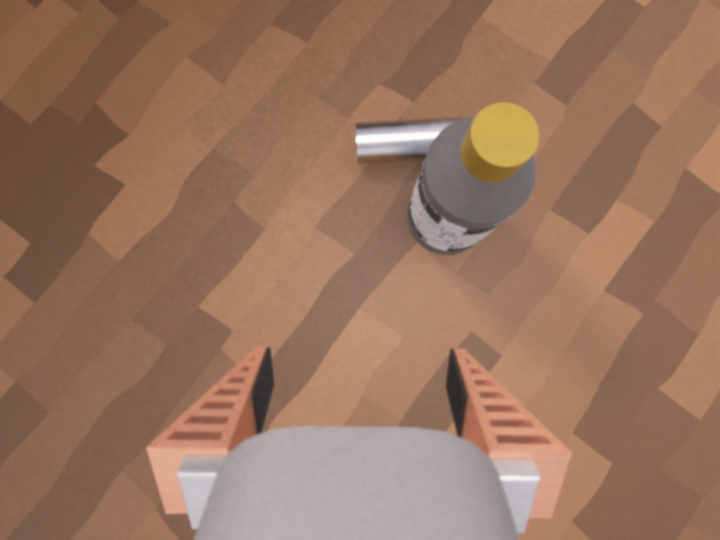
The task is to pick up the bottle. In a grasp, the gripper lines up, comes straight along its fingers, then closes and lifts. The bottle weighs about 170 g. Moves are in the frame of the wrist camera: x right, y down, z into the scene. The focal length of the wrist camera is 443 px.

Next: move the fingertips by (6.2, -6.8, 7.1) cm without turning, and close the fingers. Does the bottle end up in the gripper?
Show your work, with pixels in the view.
Open fingertips: (417, 207) and (539, 208)
Their height above the table: 7.2 cm
Way in: clear.
The fingers overlap it by 2.3 cm from their tips.
Width at the pads: 5.2 cm
Once gripped, the pads press on it about 20° from head-on.
Weight: about 170 g
Center of mass: (464, 191)
The pads can hold that.
Answer: Yes

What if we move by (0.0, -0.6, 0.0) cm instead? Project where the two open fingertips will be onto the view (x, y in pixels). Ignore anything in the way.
(272, 348) and (447, 350)

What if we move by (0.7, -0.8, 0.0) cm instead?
(291, 343) and (466, 345)

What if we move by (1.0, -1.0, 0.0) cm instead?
(300, 338) and (475, 340)

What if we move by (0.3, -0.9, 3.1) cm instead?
(293, 330) and (439, 331)

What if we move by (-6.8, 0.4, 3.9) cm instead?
(139, 356) and (279, 357)

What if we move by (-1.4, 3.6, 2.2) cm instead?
(248, 440) and (402, 442)

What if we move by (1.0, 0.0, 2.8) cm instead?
(309, 352) and (459, 353)
